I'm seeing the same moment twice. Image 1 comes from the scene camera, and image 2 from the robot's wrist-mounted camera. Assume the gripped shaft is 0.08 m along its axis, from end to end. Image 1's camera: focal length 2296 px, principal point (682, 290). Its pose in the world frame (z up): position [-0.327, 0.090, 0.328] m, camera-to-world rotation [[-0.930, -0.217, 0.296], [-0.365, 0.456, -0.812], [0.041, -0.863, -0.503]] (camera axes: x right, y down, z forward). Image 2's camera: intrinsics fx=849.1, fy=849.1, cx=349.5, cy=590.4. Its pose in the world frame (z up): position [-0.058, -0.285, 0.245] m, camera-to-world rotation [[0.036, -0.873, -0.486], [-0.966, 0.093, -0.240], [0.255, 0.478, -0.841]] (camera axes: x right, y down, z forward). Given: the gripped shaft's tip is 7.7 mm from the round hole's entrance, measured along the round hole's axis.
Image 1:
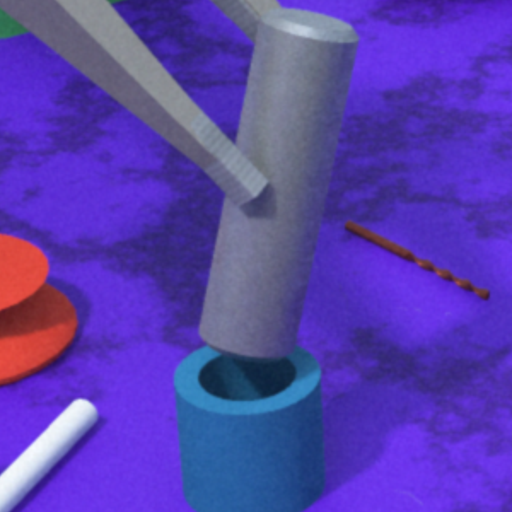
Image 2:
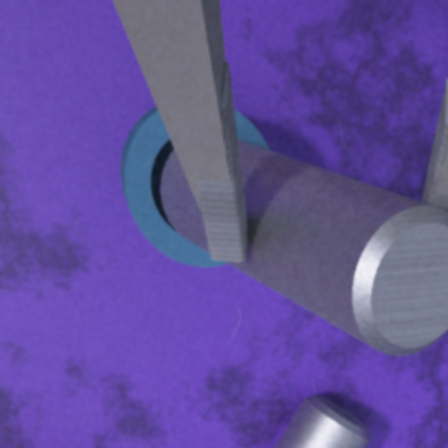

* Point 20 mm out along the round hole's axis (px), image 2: (213, 194)
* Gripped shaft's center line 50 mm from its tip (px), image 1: (286, 146)
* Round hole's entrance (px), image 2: (202, 186)
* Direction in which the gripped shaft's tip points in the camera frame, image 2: [-0.53, -0.51, 0.68]

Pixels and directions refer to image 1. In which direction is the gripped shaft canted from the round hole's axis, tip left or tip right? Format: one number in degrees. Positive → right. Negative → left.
-14.0

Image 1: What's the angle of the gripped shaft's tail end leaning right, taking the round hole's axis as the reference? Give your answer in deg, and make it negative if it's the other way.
14.0
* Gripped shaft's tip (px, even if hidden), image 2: (206, 189)
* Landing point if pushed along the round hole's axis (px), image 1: (247, 374)

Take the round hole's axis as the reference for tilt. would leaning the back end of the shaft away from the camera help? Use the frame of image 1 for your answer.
no

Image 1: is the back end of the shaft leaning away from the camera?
yes
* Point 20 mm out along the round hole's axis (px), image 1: (242, 302)
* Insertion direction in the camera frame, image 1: [-0.04, 0.86, 0.50]
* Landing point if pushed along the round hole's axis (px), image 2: (202, 186)
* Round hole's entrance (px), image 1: (247, 374)
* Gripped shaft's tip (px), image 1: (245, 347)
